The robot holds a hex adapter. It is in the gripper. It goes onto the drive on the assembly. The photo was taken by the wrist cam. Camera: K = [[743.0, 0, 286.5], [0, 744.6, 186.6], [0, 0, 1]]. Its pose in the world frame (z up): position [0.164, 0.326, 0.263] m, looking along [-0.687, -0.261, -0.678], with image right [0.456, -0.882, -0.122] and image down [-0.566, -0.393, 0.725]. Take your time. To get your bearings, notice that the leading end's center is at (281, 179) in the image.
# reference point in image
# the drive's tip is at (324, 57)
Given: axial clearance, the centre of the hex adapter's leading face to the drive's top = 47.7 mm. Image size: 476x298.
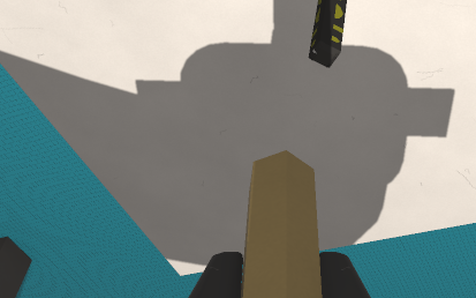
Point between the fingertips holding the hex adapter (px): (280, 259)
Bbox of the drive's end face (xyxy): [310, 45, 338, 68]
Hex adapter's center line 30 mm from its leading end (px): (280, 269)
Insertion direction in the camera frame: [0.12, -0.73, 0.68]
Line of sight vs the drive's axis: 37°
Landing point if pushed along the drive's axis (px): (305, 43)

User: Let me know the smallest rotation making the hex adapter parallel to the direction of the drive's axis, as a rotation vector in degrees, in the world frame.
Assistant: [1, -17, 0]

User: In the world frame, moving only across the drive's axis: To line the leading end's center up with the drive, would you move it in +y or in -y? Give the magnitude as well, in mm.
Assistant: -y, 6.1 mm

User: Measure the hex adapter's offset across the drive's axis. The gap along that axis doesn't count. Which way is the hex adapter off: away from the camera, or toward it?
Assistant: toward

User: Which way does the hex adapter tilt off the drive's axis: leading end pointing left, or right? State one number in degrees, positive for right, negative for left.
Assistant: -5

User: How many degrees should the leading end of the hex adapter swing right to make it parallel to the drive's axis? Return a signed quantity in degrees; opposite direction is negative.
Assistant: 5

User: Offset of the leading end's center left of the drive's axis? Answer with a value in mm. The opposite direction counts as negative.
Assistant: 5.2

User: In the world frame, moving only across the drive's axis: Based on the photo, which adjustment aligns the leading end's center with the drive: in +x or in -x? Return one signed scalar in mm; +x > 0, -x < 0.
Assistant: -1.3

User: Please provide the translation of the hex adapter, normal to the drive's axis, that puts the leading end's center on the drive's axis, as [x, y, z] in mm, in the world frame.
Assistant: [-1.3, -6.1, 0.0]

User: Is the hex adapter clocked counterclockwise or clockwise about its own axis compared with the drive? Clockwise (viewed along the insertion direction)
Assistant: Counterclockwise

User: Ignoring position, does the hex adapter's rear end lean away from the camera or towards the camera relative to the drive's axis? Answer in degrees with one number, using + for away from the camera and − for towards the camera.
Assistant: -16
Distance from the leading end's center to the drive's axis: 6.2 mm
